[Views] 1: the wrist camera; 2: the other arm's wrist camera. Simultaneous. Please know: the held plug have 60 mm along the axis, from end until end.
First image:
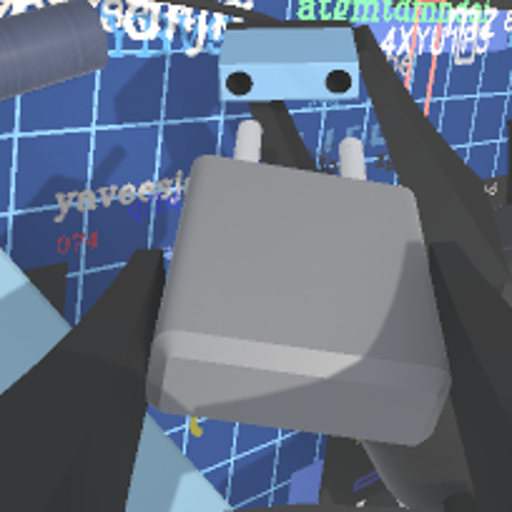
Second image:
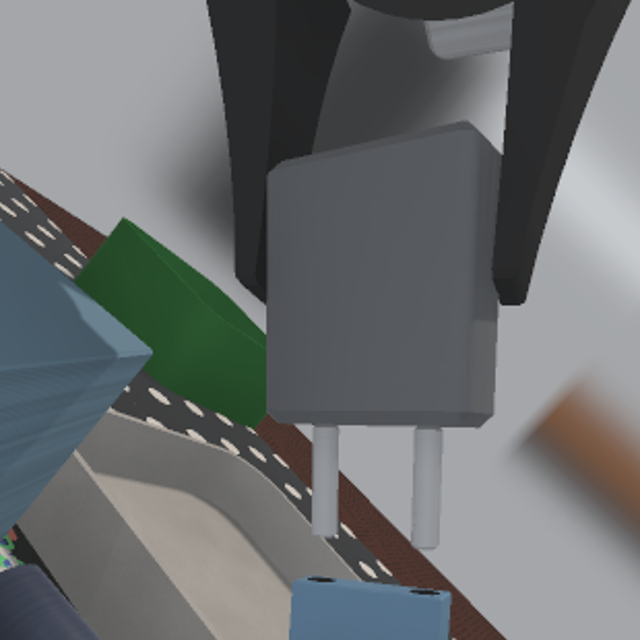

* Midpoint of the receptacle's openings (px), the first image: [289, 82]
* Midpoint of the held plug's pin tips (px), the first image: [300, 137]
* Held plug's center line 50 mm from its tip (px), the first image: [298, 338]
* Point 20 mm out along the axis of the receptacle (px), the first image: [289, 130]
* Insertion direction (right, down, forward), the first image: [-0.03, -0.38, 0.92]
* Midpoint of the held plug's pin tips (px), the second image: [372, 542]
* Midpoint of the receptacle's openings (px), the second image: [371, 585]
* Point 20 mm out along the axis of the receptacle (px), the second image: [379, 471]
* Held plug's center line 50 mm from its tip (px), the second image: [380, 223]
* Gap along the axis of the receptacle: 0.0084 m
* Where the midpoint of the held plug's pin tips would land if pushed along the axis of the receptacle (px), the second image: [369, 593]
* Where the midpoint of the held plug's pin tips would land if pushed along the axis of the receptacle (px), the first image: [300, 117]
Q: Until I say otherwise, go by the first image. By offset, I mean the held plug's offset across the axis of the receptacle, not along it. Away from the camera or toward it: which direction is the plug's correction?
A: Toward the camera.
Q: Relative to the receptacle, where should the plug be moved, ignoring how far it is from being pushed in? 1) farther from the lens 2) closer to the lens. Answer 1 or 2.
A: 2
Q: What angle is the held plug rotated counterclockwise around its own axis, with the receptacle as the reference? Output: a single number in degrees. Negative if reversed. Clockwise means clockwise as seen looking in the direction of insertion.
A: -11.8
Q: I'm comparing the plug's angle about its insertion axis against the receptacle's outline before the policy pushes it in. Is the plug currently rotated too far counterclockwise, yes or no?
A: No.
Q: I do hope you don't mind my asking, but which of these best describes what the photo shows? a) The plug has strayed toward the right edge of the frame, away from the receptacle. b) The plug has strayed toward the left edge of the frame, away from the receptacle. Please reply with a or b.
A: a
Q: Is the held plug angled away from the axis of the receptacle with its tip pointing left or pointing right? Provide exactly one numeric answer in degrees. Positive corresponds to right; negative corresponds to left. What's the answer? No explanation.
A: 1.3
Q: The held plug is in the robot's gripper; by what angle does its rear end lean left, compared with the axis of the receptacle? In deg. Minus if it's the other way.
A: 1.3
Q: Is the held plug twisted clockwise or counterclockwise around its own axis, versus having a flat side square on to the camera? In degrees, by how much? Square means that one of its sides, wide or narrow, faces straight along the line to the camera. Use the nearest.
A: Clockwise, 10.5 deg
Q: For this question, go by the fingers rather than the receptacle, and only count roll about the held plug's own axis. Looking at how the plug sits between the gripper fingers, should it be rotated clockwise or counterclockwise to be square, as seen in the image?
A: Counterclockwise
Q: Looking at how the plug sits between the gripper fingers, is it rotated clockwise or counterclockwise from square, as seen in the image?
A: Clockwise
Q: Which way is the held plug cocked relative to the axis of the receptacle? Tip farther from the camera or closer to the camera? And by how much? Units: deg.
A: Closer, 4.2 deg
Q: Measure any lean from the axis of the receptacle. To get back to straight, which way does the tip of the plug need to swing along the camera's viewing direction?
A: Away from the camera
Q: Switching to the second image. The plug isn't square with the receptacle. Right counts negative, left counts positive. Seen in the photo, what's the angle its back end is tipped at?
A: 2.5°
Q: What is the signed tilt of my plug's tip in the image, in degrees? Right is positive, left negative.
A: 2.5°
